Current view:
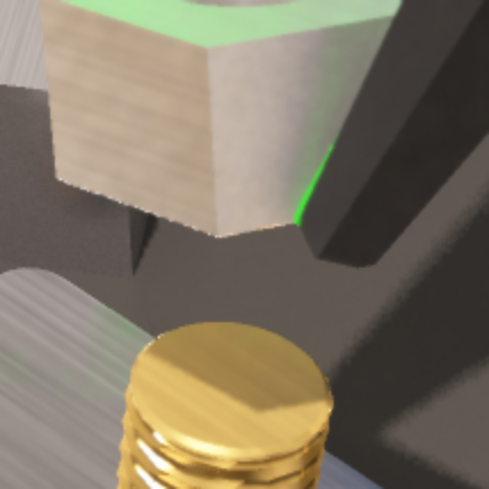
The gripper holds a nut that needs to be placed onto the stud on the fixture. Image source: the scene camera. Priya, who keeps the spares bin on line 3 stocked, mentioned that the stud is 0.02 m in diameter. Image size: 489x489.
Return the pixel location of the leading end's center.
[255, 144]
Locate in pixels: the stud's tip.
[231, 384]
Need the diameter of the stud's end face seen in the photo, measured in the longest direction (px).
191 px
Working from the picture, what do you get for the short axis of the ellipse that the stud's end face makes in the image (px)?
124 px
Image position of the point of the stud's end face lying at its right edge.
[325, 398]
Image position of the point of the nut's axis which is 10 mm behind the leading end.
[250, 37]
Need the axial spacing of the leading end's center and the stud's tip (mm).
26 mm
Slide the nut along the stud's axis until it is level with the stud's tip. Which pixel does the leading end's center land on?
[225, 364]
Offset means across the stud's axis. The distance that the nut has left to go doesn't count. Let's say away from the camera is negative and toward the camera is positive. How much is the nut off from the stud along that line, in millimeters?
-3 mm
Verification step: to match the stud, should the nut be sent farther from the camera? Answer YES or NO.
NO
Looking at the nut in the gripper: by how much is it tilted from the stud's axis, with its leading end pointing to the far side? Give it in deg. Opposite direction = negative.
-11
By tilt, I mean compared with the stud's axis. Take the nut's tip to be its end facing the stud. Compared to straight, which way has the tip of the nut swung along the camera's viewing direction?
Toward the camera
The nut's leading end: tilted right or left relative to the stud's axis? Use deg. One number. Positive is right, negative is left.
10
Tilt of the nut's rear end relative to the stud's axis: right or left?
Left
